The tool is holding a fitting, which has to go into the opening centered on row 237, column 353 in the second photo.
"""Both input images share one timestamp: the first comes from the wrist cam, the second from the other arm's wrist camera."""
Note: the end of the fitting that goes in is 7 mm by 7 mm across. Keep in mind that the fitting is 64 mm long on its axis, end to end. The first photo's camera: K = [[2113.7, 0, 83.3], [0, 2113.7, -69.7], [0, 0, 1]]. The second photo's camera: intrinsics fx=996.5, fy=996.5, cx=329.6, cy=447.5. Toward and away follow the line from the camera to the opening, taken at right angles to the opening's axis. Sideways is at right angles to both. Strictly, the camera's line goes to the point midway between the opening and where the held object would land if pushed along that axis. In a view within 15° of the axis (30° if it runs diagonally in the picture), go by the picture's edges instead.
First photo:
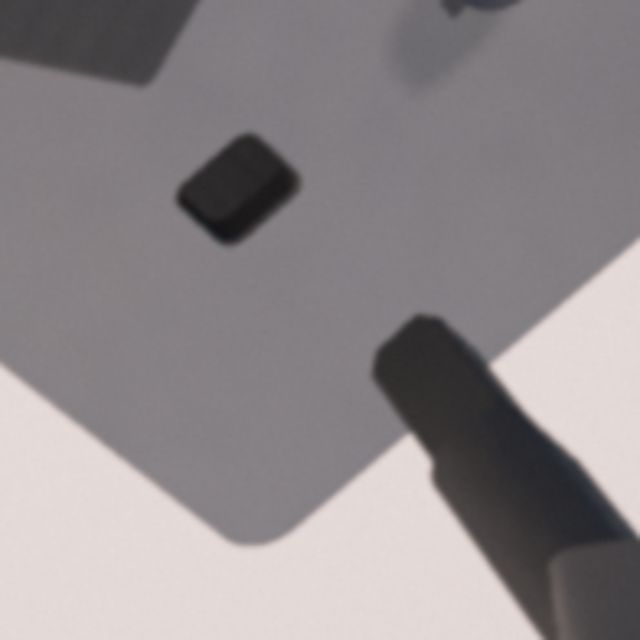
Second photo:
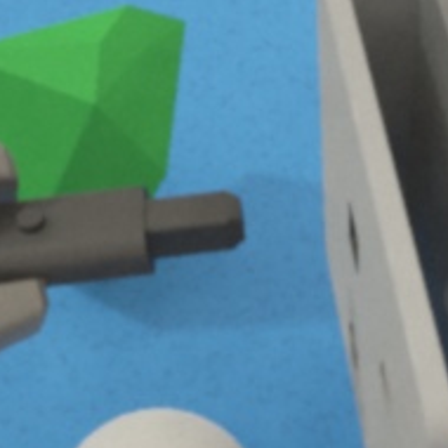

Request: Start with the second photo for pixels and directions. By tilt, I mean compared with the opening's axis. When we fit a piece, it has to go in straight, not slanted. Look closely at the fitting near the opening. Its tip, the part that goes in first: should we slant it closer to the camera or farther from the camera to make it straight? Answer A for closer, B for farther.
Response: B

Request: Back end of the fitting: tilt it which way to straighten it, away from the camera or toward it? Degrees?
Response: Toward the camera, 3°

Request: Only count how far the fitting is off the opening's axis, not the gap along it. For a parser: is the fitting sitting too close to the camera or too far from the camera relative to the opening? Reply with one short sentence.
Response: It is too far from the camera.

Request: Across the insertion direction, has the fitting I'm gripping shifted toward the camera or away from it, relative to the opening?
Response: It has shifted away from the camera.

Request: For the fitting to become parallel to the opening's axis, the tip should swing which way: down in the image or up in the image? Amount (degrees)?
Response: up, 1°

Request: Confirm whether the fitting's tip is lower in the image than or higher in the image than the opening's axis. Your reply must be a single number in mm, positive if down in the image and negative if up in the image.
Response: -5.0

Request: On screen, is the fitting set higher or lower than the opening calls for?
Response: higher

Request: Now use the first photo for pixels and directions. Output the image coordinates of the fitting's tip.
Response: (411, 346)

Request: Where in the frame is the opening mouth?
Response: (239, 190)

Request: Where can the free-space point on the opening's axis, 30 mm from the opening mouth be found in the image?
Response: (393, 436)

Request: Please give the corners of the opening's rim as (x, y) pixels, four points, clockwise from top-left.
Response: (172, 196), (248, 130), (304, 184), (230, 248)

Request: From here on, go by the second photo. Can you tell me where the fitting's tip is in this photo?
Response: (243, 218)

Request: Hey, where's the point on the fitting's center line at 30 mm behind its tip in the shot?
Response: (51, 241)

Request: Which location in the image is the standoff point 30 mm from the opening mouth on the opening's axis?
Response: (152, 264)

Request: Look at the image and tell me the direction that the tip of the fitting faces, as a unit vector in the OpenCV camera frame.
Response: [0.99, -0.12, 0.00]

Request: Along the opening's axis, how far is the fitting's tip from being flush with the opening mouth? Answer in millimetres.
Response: 15.8 mm

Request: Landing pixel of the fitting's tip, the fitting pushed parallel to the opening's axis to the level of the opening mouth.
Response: (343, 205)

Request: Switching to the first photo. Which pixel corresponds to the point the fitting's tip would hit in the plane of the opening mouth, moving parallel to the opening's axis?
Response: (331, 227)

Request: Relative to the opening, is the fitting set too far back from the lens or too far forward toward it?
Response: Too far back from the lens, 8.7 mm.

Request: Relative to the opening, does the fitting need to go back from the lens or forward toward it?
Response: Forward toward the lens, 8.7 mm.
